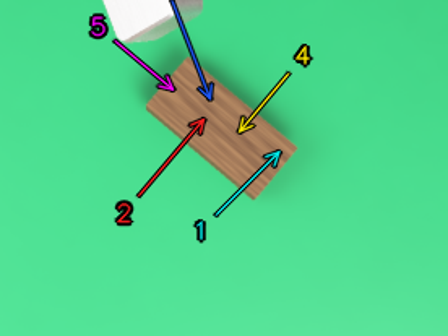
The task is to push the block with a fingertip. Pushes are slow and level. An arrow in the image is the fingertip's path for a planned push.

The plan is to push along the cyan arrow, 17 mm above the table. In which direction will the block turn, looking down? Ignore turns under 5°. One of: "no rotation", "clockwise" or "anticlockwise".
anticlockwise
